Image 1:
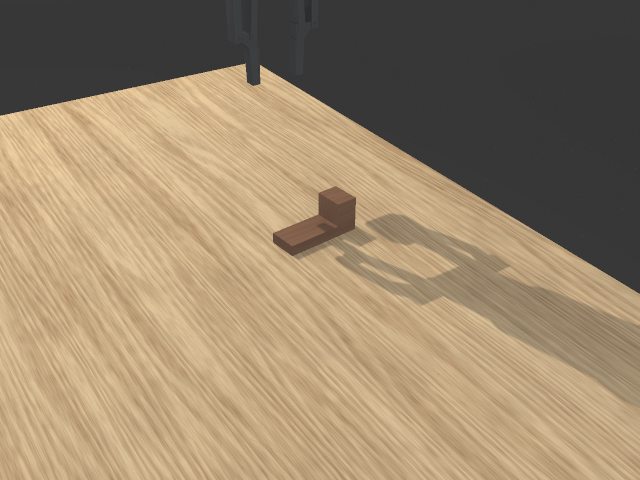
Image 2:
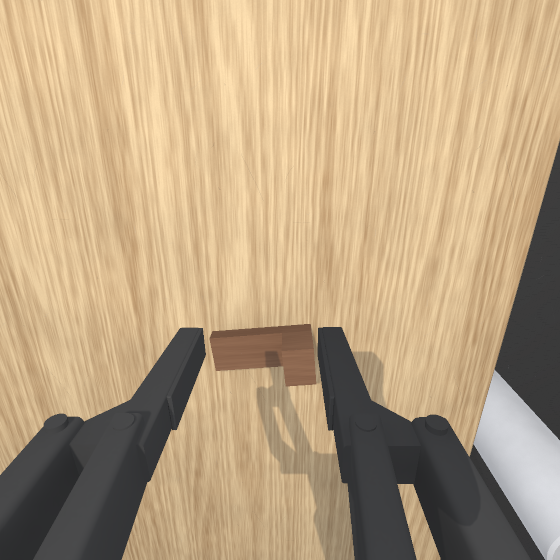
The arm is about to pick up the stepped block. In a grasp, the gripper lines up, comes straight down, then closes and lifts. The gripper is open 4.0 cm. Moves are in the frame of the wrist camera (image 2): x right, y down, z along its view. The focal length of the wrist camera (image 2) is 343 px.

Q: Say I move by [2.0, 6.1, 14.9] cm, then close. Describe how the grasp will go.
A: The fingers miss it, and close on air.
